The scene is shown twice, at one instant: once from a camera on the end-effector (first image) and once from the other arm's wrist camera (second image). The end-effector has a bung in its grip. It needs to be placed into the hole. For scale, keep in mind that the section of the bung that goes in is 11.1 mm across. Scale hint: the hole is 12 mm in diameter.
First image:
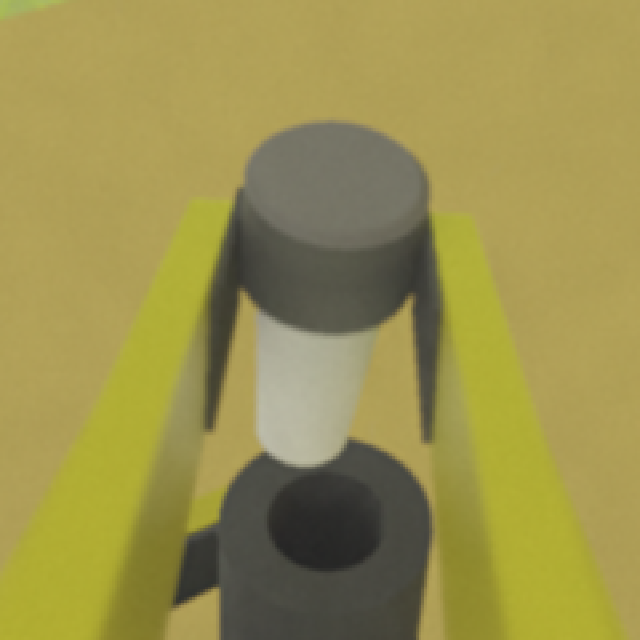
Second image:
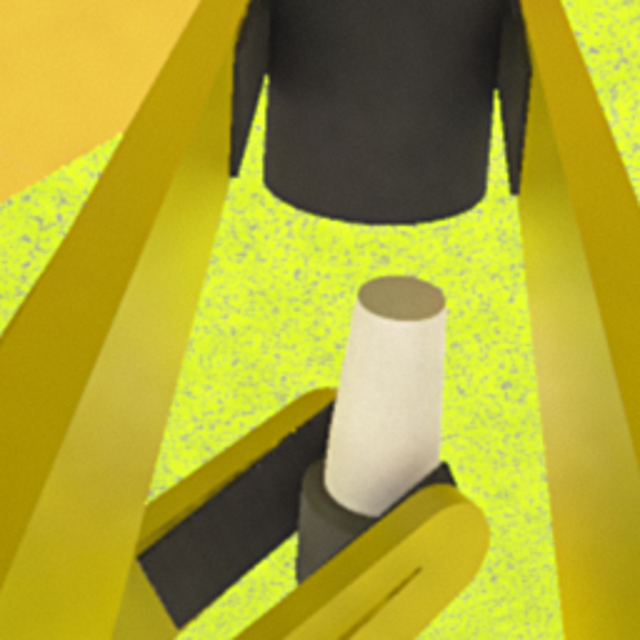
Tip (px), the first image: (302, 428)
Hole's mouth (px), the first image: (326, 520)
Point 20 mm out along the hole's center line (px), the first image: (335, 390)
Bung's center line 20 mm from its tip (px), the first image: (323, 283)
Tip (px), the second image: (401, 297)
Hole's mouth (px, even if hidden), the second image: (375, 179)
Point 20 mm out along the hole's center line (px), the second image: (361, 368)
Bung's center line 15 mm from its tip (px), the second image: (386, 430)
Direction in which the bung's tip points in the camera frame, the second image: [0.12, -0.95, -0.29]
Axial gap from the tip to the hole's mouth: 12 mm
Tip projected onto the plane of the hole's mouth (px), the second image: (410, 185)
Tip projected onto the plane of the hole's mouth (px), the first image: (298, 501)

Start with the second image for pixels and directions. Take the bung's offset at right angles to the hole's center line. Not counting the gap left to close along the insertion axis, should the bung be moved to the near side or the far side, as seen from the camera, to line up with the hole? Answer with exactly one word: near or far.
far

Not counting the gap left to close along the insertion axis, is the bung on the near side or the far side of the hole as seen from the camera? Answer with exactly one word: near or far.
near

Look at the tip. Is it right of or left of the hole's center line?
Right

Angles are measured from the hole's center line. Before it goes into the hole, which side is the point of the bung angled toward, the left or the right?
It's angled toward the right.

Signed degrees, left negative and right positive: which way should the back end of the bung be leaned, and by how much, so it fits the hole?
+2°

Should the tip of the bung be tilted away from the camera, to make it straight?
Yes

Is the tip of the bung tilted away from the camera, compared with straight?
No

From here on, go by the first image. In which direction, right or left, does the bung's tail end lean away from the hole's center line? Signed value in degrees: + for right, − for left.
4

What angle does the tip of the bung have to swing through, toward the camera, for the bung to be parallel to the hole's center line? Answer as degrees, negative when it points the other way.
0
